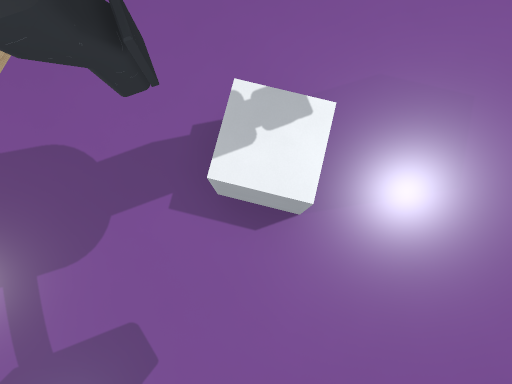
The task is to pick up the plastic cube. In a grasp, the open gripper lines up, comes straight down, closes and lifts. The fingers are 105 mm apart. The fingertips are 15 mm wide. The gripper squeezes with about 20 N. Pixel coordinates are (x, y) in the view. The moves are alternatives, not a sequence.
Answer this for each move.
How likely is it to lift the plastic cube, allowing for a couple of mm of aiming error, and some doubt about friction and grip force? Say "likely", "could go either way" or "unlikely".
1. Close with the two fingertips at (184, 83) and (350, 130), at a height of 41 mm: likely
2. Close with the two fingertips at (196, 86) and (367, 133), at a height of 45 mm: likely
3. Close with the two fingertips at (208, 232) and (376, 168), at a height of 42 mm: unlikely
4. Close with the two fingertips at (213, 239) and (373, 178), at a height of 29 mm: unlikely
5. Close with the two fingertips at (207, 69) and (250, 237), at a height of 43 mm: unlikely
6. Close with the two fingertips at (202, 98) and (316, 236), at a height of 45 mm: could go either way
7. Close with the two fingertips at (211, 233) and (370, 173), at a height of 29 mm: unlikely
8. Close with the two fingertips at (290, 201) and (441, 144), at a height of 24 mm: unlikely
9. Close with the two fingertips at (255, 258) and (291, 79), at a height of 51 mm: likely
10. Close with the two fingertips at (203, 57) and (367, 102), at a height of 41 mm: unlikely
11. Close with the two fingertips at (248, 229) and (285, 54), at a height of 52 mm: likely
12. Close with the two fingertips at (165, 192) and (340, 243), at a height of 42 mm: unlikely
